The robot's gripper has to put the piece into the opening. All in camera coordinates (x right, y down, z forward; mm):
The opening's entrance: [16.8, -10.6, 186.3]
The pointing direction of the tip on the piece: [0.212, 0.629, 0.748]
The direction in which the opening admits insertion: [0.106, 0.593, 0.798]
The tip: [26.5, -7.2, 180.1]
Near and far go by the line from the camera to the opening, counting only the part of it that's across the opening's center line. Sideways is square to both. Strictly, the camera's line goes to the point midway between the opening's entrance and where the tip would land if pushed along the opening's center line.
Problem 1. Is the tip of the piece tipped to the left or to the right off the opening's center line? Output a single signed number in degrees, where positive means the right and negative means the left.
6
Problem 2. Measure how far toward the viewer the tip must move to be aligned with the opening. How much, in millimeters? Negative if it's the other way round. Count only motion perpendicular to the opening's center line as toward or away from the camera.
-5.9
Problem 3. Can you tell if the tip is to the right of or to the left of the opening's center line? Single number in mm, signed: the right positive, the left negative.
10.3
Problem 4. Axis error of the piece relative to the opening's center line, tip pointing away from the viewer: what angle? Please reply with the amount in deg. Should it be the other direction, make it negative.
-3
